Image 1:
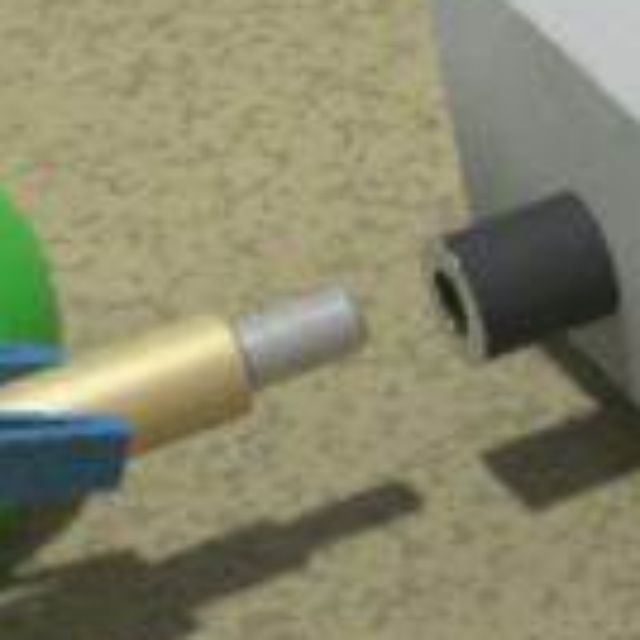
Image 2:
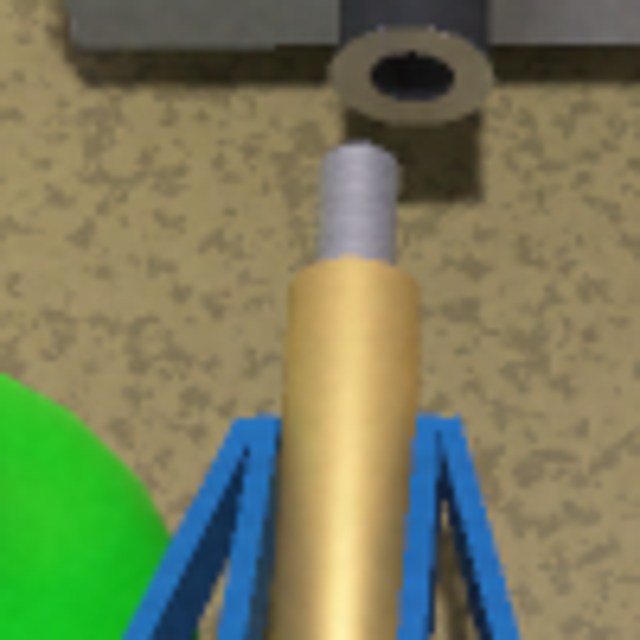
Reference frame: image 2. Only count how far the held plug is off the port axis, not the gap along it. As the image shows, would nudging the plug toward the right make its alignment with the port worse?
No
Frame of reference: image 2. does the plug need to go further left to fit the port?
no
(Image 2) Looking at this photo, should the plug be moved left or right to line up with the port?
It should be moved right.
